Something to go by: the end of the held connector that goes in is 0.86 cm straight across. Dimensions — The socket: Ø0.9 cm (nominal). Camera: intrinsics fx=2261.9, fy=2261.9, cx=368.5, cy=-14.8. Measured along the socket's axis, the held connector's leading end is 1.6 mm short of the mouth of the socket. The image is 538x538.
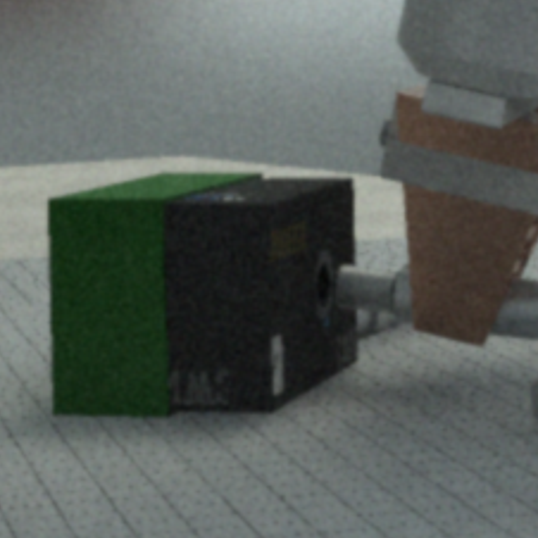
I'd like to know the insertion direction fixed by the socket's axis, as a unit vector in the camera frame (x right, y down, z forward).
[-0.97, 0.03, 0.26]

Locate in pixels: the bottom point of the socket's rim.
[323, 307]

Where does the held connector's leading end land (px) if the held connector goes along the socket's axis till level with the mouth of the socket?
[328, 285]

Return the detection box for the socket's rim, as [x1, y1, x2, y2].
[317, 262, 330, 307]

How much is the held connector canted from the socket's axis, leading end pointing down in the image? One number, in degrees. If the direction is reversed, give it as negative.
-6

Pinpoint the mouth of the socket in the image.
[323, 284]

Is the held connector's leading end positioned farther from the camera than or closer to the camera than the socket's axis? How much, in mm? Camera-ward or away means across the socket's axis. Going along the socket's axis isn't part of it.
farther, 4 mm

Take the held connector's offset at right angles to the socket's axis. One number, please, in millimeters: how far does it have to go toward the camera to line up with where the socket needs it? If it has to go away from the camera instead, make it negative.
+4 mm

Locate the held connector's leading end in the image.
[336, 285]

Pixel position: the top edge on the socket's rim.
[324, 262]

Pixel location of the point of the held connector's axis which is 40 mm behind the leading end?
[527, 309]

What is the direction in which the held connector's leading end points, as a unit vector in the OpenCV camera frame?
[-0.95, -0.08, 0.29]

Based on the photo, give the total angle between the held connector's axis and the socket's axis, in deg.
6°
